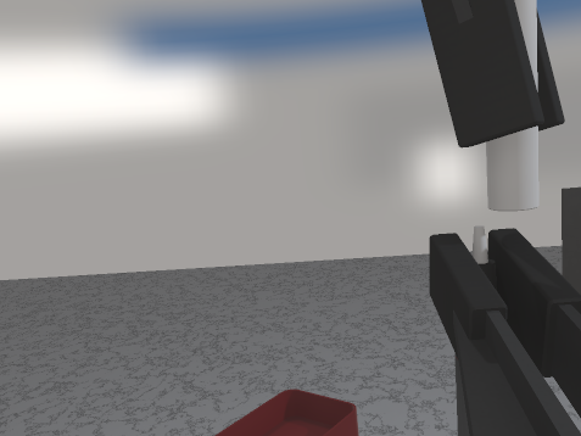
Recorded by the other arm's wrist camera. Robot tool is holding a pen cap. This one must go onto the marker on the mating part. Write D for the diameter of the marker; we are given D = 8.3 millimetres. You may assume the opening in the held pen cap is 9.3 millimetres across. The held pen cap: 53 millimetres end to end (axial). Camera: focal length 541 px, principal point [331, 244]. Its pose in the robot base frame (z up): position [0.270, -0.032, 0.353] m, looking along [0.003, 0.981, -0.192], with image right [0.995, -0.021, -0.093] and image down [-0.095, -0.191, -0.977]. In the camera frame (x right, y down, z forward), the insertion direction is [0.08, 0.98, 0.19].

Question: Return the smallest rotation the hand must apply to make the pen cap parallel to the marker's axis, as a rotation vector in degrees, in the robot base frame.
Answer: [0, 1, 0]

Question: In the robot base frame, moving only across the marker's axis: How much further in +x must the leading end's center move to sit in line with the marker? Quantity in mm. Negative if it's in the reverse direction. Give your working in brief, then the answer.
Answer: Move right ≈ -8.3 mm, along [0.95, -0.30, -0.01]
Move away from the camera ≈ -4.3 mm, along [0.30, 0.95, 0.00]
x: -8.3 × 0.95 + -4.3 × 0.3 = -9.2 mm
Final answer: -9.2

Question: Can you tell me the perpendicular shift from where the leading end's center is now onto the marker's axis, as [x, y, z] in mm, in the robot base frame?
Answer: [-9.2, -1.6, 0.1]

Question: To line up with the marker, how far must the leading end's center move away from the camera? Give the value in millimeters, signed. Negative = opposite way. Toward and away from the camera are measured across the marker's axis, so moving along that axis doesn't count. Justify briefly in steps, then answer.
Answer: Leading end at [513, 207], marker at [479, 226]
Gap along the axis ≈ 3.9 mm
Pushed straight on, it lands at [513, 222]
Its miss has a component of 2.9 px away from the camera
Scale that way ≈ 0.69 px/mm
Offset = 2.9 / 0.69 = 4.2 mm
Final answer: -4.2

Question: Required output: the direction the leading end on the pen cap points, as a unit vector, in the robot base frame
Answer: [-0.01, 0.01, -1.00]

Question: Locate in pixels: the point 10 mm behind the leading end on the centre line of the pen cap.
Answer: [512, 167]

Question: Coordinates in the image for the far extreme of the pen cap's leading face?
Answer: [512, 203]

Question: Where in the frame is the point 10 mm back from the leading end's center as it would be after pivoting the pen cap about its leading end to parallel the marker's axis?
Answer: [512, 167]
